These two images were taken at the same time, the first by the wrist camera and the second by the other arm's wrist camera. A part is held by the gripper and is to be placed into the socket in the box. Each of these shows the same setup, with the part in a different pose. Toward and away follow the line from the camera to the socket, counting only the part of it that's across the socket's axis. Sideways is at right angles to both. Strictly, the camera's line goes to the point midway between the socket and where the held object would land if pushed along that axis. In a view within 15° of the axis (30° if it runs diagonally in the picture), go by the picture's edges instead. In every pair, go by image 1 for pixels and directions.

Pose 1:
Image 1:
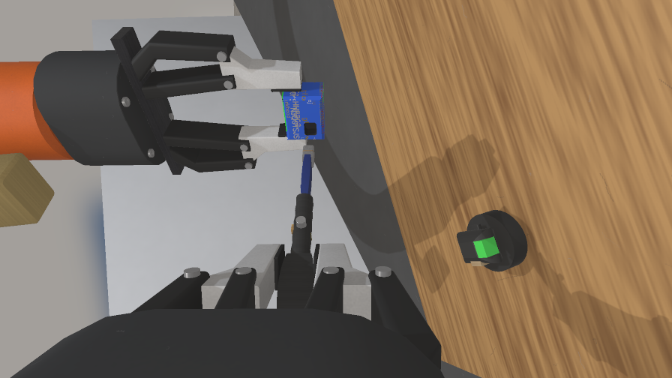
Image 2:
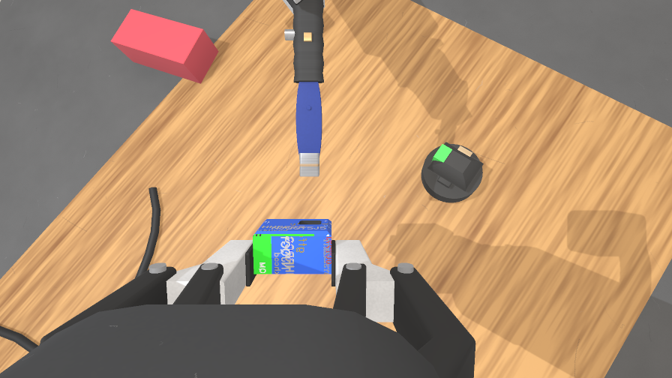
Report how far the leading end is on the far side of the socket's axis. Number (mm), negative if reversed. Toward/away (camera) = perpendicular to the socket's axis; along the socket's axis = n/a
0

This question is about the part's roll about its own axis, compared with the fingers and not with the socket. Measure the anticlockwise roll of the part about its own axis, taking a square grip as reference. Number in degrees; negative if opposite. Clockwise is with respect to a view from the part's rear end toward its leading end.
0
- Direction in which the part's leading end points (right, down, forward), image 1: [0.00, -0.71, 0.71]

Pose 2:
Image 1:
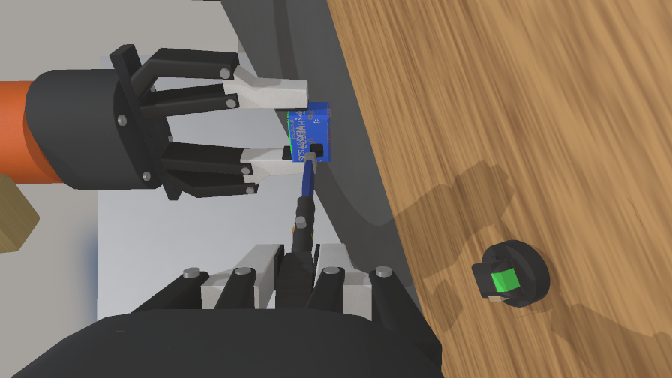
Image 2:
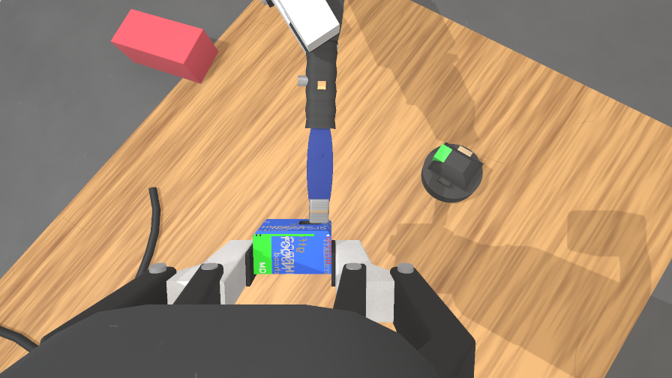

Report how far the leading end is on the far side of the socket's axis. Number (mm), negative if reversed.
4

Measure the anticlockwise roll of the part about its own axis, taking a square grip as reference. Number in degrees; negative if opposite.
5
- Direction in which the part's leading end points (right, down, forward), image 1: [0.01, -0.65, 0.76]

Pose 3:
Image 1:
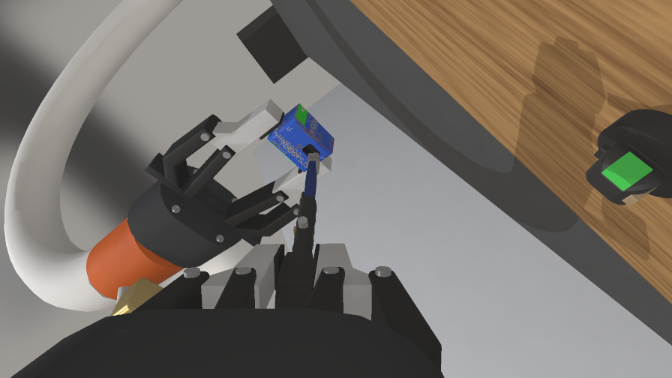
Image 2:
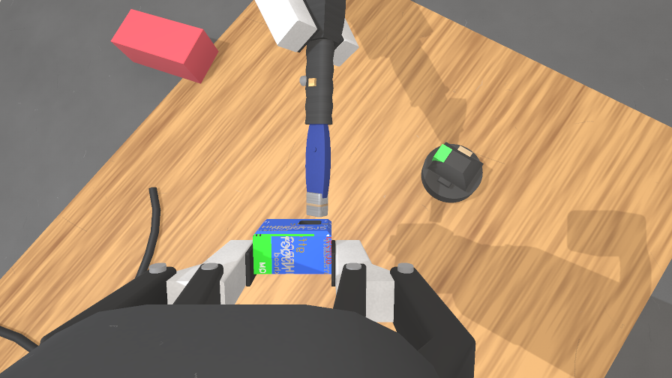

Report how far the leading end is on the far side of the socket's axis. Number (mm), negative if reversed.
2

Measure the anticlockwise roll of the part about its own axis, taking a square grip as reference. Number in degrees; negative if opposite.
2
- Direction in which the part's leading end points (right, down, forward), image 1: [0.04, -0.65, 0.76]

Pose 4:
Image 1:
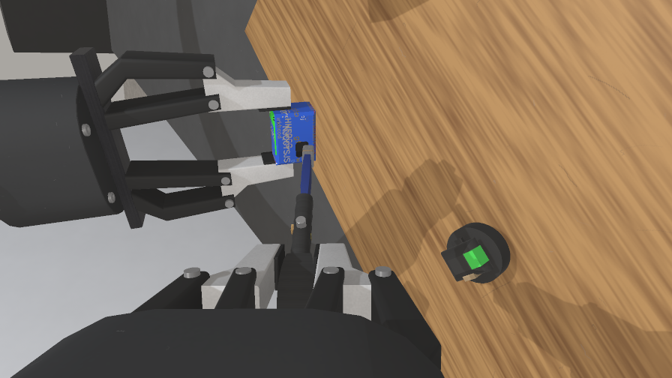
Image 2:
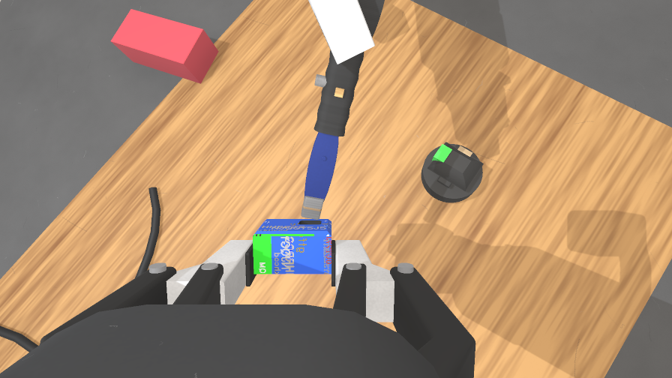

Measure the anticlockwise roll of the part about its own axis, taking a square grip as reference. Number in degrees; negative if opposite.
0
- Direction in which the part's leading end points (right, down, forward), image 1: [0.00, -0.71, 0.71]
